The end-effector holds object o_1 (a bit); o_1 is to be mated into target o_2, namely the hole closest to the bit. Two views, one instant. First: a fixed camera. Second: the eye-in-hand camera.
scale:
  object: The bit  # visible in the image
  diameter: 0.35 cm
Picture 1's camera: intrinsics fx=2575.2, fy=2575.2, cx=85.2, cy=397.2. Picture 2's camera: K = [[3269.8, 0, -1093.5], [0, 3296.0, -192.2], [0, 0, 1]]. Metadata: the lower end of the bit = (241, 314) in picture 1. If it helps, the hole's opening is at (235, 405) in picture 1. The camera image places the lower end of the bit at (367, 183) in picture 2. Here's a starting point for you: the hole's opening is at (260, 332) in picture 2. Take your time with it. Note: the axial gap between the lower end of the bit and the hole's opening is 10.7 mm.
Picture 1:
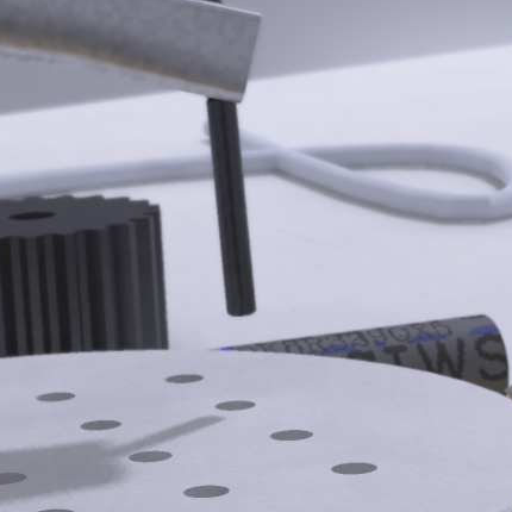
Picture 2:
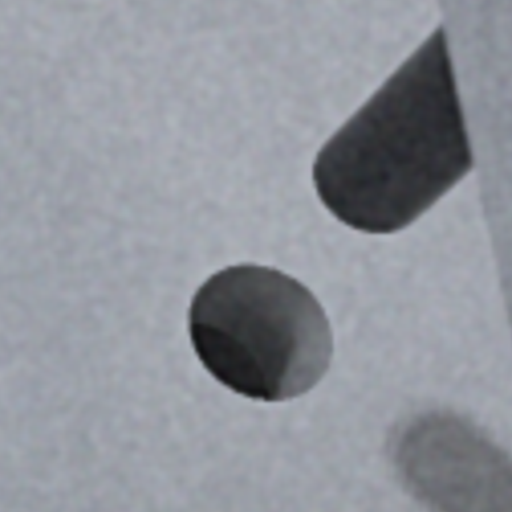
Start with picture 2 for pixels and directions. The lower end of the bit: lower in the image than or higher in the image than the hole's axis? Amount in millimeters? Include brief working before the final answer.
Lower end at (367, 183), hole at (260, 332)
Gap along the axis ≈ 10.7 mm
Pushed straight in, it lands at (253, 292)
Its miss has a component of 40.6 px toward the top of the picture
Scale that way ≈ 28.97 px/mm
Offset = 40.6 / 28.97 = 1.4 mm
=> higher, 1.4 mm

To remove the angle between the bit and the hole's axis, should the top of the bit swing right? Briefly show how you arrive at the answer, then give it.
Lower end at (367, 183)
10 mm back along its center line: (483, 73)
If it were straight, that would be at (495, 61)
The difference has a component of 14.0 px left
At about 35.55 px/mm, that's 14.0 / 35.55 = 0.4 mm
Its top leans asin(0.4 / 10) = 2° that way, so its lower end points right
=> yes
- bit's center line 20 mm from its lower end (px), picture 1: (225, 141)
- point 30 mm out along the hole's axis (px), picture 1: (221, 148)
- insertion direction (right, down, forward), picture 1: [0.07, 0.97, 0.23]
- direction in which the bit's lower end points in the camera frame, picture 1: [0.11, 0.97, 0.20]
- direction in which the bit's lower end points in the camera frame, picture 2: [0.07, 0.42, 0.91]
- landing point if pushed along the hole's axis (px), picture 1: (246, 404)
